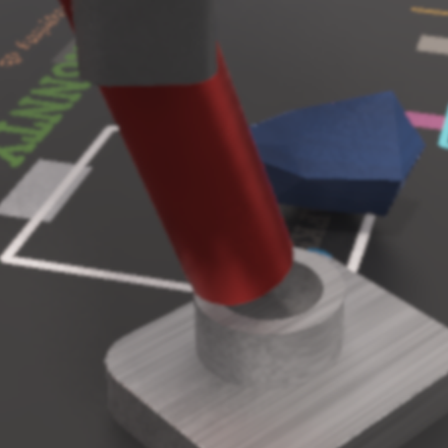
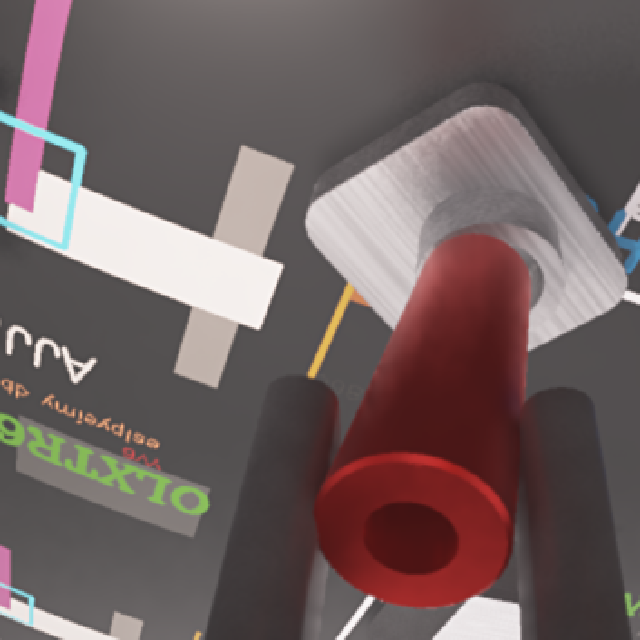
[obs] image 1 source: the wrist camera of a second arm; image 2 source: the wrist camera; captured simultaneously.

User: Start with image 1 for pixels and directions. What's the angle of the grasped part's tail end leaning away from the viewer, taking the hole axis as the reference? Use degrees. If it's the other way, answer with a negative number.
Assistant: -8

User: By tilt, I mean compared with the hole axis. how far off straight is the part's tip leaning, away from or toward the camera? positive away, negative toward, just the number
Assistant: +8°

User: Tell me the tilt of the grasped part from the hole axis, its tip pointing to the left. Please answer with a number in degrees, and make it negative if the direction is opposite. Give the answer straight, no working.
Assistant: -16

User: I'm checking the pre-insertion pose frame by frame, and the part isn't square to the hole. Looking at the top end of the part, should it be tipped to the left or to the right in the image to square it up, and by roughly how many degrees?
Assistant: To the right, about 16°

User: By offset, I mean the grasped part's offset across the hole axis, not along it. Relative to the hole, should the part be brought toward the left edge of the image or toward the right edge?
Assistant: It should be brought toward the right edge.

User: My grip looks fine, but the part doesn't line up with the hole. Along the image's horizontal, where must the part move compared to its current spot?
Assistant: To the right of it.

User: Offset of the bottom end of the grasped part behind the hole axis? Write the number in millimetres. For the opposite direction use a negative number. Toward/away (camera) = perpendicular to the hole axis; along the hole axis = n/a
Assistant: -4.3

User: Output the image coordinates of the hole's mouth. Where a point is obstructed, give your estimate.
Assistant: [269, 287]

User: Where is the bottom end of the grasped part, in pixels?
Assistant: [241, 264]

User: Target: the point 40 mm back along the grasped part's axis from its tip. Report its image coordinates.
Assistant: [178, 112]

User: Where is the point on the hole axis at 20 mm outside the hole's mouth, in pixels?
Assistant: [270, 207]

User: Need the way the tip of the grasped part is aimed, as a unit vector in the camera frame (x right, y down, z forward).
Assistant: [0.22, 0.73, 0.64]

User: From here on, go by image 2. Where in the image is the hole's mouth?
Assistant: [490, 285]

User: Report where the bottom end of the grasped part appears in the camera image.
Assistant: [475, 286]

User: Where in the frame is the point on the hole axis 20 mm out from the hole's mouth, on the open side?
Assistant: [493, 347]

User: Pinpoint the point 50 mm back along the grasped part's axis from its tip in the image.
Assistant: [445, 404]

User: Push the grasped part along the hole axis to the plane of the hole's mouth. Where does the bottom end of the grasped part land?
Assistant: [474, 261]

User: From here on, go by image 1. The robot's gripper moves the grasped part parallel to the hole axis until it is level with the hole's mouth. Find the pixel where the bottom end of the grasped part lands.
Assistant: [241, 299]
